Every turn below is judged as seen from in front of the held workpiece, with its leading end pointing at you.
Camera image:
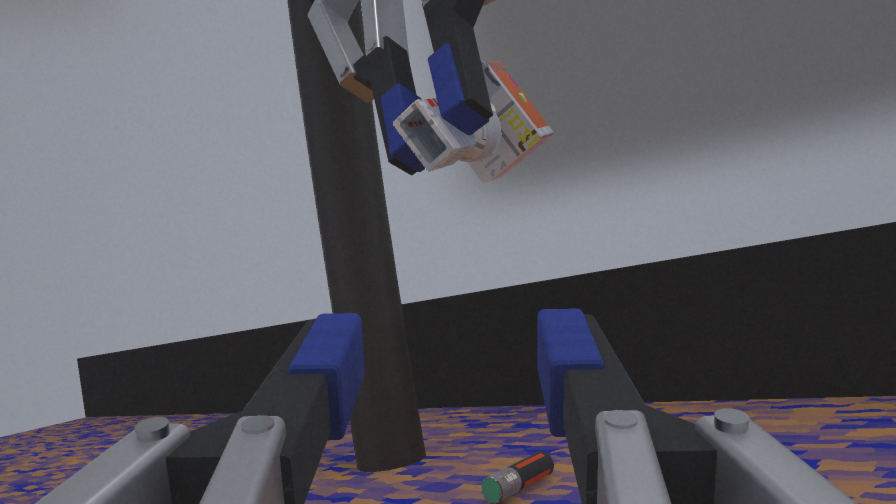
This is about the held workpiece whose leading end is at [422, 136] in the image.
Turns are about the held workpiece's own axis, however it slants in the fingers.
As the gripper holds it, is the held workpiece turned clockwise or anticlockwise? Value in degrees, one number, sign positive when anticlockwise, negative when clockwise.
+4.7
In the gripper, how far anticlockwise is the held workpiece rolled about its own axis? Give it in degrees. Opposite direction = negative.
+4.7
